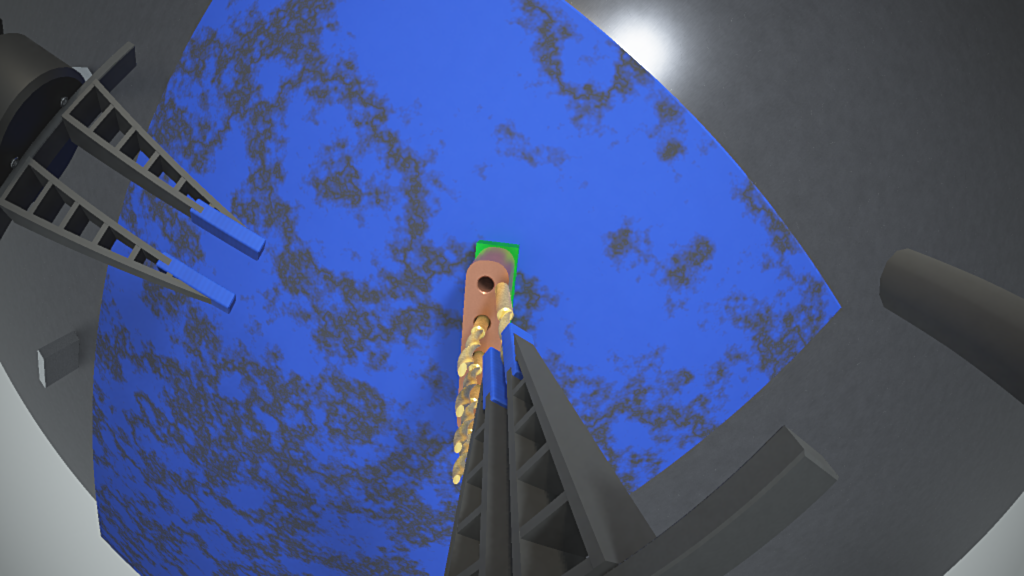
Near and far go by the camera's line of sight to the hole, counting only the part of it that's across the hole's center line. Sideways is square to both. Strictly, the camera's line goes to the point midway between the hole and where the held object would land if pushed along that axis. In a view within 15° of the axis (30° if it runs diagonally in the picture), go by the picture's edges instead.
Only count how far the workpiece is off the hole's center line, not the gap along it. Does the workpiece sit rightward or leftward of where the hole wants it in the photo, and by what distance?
Rightward, 9 mm

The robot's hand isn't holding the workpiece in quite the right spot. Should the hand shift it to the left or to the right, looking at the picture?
It should shift it to the left.

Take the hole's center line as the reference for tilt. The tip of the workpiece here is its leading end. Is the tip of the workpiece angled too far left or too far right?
Too far left
